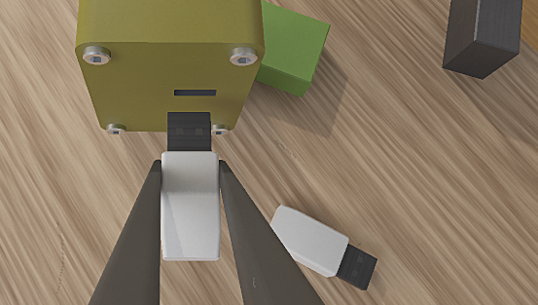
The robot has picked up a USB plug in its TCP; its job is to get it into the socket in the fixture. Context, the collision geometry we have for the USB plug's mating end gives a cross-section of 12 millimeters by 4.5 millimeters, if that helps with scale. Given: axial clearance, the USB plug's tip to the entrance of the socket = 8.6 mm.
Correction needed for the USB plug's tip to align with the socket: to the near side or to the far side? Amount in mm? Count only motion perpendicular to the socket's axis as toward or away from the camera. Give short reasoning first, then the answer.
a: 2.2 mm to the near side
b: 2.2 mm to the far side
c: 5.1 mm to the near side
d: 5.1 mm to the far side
Tip at [188, 114], socket at [195, 92]
Gap along the axis ≈ 8.6 mm
Pushed straight in, it lands at [188, 86]
Its miss has a component of 6.7 px to the near side
Scale that way ≈ 1.31 px/mm
Offset = 6.7 / 1.31 = 5.1 mm
=> d
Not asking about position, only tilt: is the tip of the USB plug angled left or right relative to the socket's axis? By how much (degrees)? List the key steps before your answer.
Tip at [188, 114]
30 mm back along its center line: [190, 224]
If it were straight, that would be at [190, 224]
The difference has a component of 0.0 px left
At about 3.89 px/mm, that's 0.0 / 3.89 = 0.0 mm
Its back end leans asin(0.0 / 30) = 0° that way
=> 0°
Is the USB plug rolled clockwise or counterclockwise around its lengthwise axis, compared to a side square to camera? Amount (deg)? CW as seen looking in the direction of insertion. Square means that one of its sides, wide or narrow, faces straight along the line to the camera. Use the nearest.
3° clockwise
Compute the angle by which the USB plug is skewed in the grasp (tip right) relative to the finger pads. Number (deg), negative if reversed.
0
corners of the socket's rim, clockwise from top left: [174, 89], [217, 89], [215, 96], [174, 95]
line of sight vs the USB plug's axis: 70°
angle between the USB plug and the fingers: 50°
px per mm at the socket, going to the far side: 1.3
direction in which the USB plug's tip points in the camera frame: [0.00, -0.91, 0.41]
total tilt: 0°
